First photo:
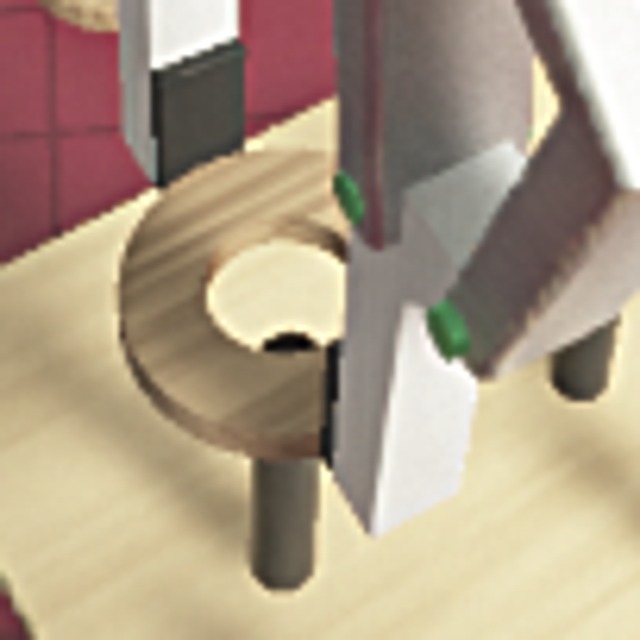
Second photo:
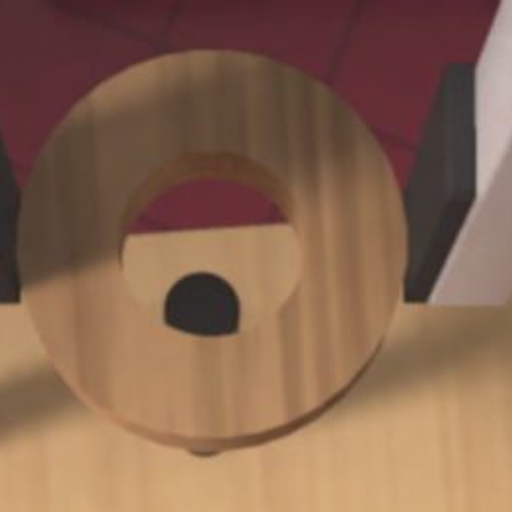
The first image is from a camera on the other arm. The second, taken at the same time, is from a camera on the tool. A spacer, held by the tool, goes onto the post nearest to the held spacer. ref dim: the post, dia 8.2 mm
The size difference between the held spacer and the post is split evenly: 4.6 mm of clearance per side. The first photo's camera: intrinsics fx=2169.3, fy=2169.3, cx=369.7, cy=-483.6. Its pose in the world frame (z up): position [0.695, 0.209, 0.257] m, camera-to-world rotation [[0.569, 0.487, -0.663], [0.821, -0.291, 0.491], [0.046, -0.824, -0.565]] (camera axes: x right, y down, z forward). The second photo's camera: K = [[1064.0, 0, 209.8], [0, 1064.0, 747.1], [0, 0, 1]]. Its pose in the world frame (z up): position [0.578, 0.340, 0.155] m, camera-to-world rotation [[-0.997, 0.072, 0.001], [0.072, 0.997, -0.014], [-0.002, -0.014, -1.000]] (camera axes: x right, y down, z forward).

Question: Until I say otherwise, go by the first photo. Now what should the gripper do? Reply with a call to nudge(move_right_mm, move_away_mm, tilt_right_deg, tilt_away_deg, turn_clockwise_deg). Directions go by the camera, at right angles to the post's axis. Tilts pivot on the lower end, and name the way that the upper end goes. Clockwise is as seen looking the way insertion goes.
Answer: nudge(0.9, -0.6, 0, 0, 0)
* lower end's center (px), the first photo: (284, 309)
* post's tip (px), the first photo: (290, 360)
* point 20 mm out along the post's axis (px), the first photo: (295, 245)
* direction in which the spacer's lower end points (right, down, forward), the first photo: [-0.05, 0.82, 0.57]
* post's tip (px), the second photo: (201, 308)
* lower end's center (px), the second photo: (211, 267)
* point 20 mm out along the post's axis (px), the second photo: (199, 208)
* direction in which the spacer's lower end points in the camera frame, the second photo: [0.00, 0.01, 1.00]
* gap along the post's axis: 8.2 mm
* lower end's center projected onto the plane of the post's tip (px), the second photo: (211, 303)
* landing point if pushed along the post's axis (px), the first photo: (282, 354)
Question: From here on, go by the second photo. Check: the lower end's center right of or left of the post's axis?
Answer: right
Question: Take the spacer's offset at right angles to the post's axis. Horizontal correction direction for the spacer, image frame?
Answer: left
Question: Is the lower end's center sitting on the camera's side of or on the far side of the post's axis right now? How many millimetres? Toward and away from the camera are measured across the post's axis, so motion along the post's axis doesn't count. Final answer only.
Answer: 0.5 mm to the far side
